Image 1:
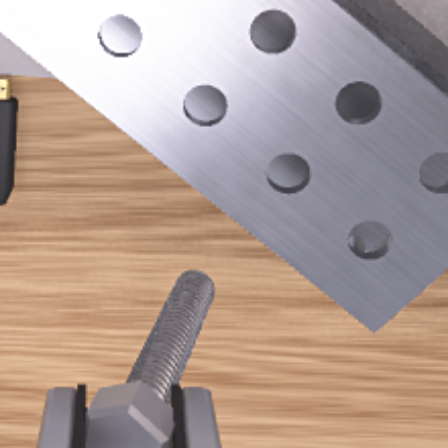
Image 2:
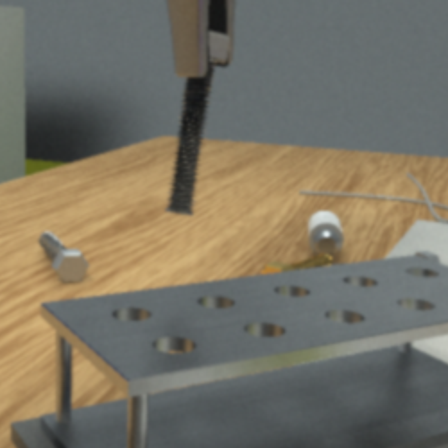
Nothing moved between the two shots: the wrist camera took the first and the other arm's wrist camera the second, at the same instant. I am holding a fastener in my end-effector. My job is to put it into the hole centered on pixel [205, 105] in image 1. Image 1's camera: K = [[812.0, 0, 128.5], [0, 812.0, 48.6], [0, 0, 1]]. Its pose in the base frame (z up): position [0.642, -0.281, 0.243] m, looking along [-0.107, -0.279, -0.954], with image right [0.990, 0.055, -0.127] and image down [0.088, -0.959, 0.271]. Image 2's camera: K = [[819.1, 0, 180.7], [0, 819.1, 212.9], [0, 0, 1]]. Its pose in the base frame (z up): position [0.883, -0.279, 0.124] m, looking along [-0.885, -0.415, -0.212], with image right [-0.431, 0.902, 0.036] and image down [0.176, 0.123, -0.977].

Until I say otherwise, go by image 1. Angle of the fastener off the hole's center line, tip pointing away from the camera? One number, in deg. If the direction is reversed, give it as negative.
2

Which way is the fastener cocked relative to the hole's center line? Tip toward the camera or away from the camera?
Away

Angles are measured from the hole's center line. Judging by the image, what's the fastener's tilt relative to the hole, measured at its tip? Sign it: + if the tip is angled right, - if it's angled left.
10°

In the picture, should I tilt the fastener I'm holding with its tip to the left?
Yes

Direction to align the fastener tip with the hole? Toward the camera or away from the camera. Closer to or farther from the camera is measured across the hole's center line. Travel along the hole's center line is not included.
Toward

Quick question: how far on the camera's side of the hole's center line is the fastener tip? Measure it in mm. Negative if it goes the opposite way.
-39.9

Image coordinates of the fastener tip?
(195, 287)

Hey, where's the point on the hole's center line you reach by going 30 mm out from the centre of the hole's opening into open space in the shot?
(200, 151)

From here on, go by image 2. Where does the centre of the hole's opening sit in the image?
(291, 291)

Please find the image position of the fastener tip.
(179, 213)

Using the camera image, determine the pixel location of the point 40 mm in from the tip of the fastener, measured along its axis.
(197, 93)

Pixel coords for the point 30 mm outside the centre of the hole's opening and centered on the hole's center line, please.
(298, 199)

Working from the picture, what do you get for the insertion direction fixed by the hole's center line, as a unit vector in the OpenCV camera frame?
[-0.04, 0.98, 0.21]

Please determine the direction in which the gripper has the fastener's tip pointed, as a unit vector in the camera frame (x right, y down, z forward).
[-0.15, 0.99, 0.07]

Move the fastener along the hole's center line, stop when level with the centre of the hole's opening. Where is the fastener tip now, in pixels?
(177, 273)

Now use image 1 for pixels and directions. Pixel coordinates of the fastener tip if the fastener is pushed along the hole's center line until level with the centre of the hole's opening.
(199, 244)
